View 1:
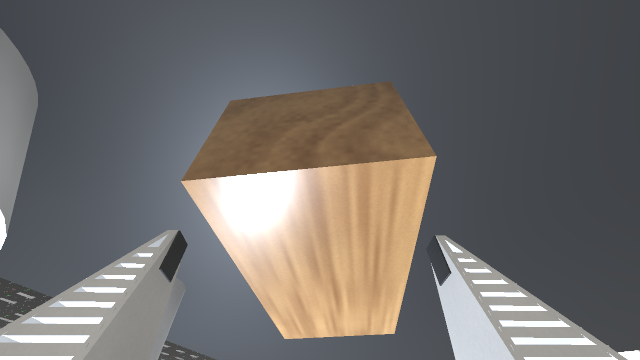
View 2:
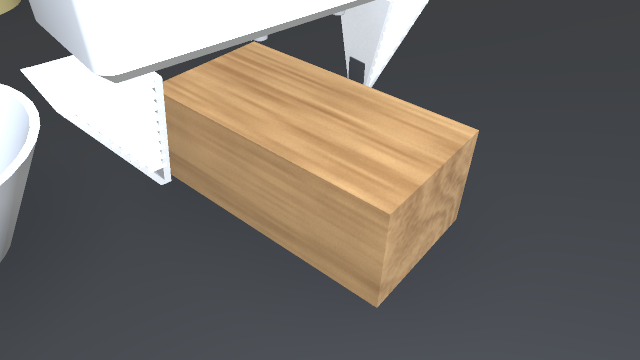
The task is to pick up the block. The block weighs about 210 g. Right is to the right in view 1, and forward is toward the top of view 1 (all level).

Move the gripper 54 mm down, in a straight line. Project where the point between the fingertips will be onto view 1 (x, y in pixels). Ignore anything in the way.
[311, 158]

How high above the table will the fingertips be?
-20 mm

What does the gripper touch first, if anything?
The block
